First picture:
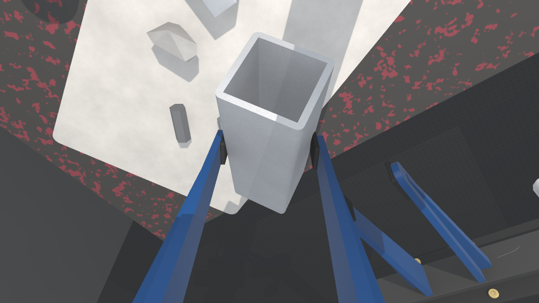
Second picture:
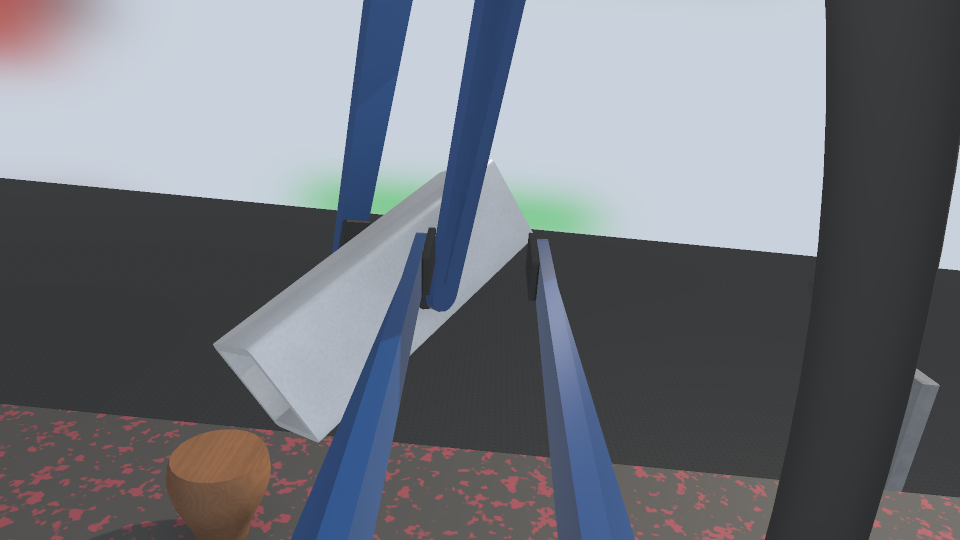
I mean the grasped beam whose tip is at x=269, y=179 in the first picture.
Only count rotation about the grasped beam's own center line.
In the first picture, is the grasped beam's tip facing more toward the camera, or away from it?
Away

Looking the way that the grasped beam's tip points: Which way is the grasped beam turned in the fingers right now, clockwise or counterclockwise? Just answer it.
Clockwise
